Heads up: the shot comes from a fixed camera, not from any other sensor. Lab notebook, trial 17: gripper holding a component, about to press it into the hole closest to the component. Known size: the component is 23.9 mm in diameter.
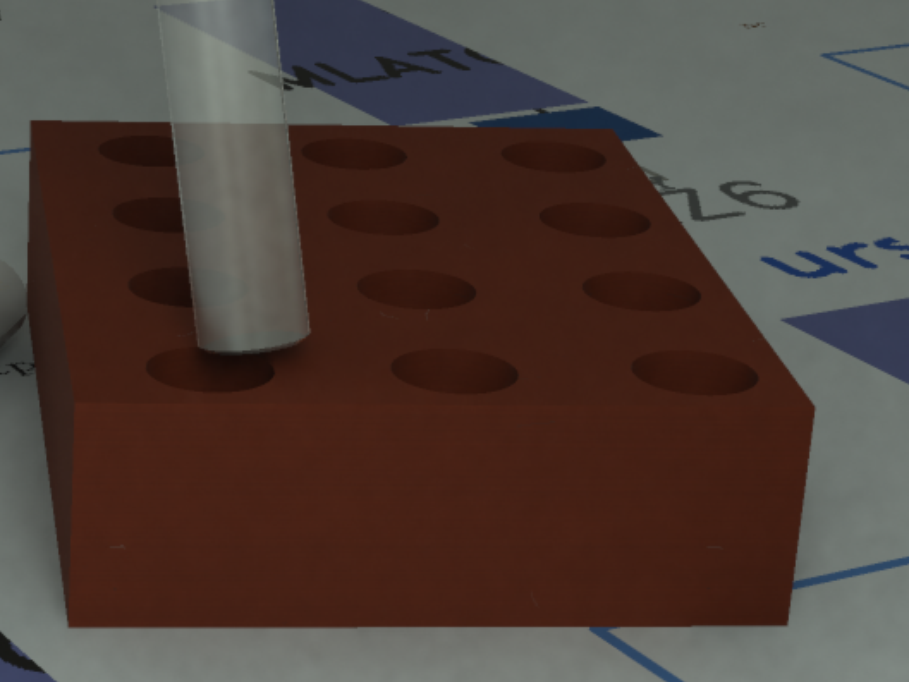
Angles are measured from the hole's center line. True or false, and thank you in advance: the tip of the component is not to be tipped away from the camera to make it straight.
False

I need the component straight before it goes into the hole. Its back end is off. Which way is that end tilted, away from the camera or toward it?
Away from the camera.

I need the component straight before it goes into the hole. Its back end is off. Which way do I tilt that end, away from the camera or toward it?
Toward the camera.

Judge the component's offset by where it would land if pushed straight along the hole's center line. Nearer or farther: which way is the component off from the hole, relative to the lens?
Farther

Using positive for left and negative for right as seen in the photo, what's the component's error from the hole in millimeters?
-9.0 mm

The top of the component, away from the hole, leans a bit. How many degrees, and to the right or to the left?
9° to the left
